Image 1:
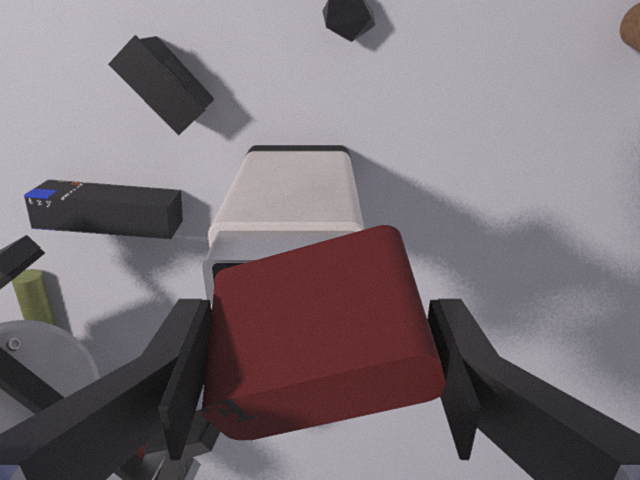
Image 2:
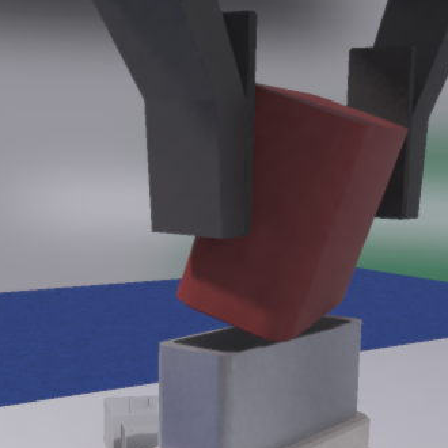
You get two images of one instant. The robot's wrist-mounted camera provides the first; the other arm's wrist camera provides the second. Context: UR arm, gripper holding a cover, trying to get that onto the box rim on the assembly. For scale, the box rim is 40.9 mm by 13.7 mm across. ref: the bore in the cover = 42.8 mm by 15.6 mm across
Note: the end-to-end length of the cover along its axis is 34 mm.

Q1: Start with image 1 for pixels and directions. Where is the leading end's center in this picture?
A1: (312, 272)
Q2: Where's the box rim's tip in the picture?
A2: (283, 282)
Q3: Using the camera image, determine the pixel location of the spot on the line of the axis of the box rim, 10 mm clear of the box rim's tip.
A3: (280, 305)
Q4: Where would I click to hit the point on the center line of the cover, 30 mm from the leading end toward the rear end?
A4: (323, 384)
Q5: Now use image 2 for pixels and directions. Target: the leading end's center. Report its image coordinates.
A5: (267, 299)
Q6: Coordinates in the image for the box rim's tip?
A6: (268, 330)
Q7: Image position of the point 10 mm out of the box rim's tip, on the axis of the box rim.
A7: (270, 269)
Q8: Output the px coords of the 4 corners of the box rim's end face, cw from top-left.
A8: (153, 343), (299, 310), (365, 319), (227, 357)
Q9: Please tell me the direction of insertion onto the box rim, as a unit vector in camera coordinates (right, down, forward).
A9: [-0.03, 0.98, 0.18]
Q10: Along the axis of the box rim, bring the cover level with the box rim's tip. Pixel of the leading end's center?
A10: (266, 320)
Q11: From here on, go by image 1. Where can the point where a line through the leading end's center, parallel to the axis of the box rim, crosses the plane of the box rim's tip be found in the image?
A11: (312, 264)
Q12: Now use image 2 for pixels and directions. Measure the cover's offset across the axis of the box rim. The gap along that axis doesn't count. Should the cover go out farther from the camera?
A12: No
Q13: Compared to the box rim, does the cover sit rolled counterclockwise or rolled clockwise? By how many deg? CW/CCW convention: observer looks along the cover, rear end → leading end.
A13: Counterclockwise, 18 degrees
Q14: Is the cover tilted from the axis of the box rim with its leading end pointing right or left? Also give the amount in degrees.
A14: Left, 17 degrees
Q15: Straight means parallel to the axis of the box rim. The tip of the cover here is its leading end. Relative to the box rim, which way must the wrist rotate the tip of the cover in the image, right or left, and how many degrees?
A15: Right, 17 degrees
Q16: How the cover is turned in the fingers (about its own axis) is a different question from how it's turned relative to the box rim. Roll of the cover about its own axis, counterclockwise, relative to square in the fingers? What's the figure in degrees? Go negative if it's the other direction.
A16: 17
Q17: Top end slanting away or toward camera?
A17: toward
